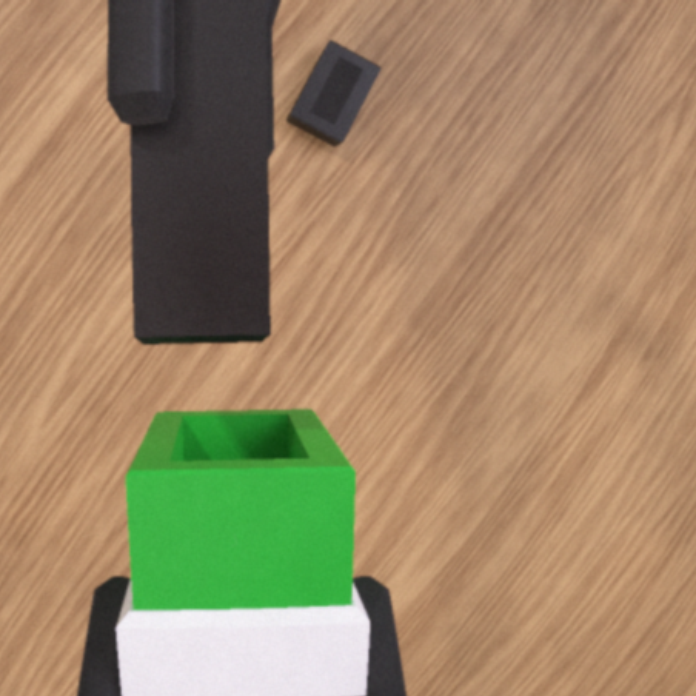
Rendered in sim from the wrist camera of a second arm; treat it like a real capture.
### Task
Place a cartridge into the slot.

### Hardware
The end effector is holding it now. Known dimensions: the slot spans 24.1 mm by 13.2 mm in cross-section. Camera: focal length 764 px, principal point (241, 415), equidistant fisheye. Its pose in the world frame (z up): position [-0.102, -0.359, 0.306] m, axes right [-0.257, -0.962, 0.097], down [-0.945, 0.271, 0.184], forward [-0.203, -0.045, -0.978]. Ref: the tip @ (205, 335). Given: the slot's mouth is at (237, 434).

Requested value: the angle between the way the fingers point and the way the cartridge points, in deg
0
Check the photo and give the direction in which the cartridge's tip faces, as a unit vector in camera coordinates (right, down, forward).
[0.01, 0.98, 0.17]
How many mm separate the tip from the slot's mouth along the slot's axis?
10.9 mm
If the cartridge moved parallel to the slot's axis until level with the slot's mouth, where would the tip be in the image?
(207, 435)
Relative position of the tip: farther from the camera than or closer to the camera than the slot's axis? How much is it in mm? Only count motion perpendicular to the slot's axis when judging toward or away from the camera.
0.4 mm closer
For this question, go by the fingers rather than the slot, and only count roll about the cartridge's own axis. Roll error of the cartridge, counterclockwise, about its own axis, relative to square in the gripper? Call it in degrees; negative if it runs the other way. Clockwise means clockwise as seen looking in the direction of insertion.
21
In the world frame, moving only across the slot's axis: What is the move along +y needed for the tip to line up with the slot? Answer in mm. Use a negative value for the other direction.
-3.2
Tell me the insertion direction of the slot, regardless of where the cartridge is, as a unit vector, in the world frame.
[-0.97, 0.25, 0.01]
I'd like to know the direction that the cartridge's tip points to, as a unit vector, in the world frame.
[-0.97, 0.25, 0.01]
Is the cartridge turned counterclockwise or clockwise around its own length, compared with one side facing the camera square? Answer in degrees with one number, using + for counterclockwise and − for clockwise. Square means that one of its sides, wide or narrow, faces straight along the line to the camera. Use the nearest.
-1
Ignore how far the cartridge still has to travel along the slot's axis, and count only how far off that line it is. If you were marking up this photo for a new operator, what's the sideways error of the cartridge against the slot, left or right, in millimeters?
Left, 3.3 mm
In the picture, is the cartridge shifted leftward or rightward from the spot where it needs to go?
It's shifted leftward.
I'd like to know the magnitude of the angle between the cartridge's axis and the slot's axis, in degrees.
0
